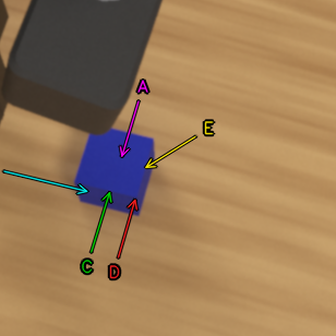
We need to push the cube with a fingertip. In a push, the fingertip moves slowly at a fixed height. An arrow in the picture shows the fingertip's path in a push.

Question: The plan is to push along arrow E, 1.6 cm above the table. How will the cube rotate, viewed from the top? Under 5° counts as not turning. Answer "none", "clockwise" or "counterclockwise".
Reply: none
